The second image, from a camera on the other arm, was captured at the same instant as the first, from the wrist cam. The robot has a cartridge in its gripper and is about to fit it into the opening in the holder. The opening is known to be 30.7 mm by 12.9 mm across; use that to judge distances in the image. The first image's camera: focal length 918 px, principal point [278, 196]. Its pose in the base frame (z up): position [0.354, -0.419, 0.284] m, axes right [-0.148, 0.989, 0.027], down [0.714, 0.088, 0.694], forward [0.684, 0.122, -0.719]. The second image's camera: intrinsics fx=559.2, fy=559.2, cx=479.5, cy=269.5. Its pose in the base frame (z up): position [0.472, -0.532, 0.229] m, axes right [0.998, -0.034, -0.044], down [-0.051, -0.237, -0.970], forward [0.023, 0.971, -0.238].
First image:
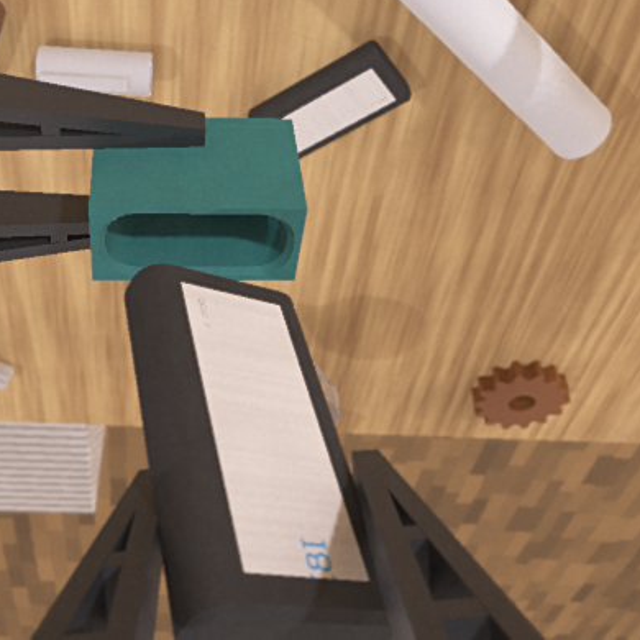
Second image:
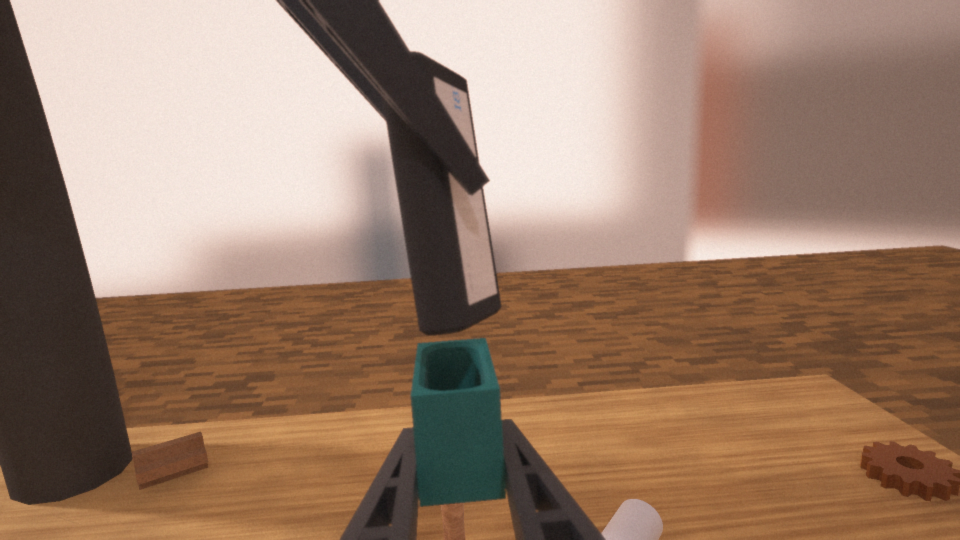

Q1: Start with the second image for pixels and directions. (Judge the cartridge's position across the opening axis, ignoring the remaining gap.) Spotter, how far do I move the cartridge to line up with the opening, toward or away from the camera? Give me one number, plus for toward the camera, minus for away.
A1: +2.0 mm

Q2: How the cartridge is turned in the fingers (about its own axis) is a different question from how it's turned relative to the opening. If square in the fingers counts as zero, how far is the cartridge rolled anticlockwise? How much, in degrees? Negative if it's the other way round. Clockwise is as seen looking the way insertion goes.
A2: -31.6

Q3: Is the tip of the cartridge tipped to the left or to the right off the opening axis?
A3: right

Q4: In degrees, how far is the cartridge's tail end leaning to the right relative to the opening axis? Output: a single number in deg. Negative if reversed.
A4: -5.0

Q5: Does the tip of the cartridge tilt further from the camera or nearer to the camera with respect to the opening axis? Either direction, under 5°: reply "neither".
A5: nearer

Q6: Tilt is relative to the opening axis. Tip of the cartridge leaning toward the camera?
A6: Yes

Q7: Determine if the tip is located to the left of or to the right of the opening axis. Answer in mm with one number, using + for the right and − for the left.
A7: 3.1

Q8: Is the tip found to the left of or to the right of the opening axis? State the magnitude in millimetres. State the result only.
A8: right, 3.1 mm

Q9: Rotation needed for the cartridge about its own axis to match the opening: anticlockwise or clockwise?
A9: anticlockwise

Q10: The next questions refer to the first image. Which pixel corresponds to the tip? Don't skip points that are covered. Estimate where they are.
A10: [210, 297]

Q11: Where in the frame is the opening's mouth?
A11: [197, 245]

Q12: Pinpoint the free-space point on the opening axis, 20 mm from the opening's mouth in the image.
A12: [201, 340]

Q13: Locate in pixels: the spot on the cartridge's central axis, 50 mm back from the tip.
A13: [280, 581]

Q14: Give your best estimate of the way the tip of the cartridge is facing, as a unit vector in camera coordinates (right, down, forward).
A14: [-0.23, -0.62, 0.75]

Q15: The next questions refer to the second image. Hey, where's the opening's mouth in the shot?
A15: [453, 362]

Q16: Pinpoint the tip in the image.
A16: [464, 322]

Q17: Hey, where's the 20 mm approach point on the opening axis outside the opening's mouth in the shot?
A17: [447, 276]

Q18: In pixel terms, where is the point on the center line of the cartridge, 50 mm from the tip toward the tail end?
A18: [429, 104]

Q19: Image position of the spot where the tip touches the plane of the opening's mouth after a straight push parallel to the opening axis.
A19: [466, 359]

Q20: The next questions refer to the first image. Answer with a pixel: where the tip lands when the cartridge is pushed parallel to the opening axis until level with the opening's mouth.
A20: [207, 258]

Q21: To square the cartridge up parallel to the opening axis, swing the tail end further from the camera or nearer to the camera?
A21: further

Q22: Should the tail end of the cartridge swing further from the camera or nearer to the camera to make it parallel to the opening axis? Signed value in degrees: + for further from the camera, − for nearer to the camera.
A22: 4.3
